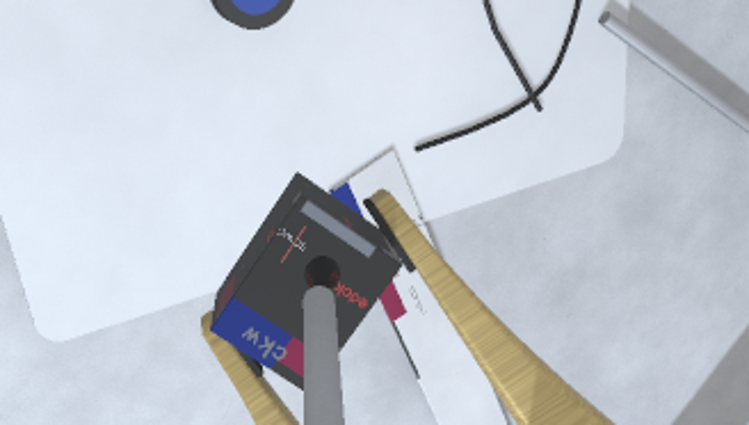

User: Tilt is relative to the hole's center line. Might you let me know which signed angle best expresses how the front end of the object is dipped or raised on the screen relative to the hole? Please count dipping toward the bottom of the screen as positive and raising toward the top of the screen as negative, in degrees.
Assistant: -5.9°
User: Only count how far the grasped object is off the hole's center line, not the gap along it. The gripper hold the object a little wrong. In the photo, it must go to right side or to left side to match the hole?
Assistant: Right side
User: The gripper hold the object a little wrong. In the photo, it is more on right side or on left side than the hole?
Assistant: Left side
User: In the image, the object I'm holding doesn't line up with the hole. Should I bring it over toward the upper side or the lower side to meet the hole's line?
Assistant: upper
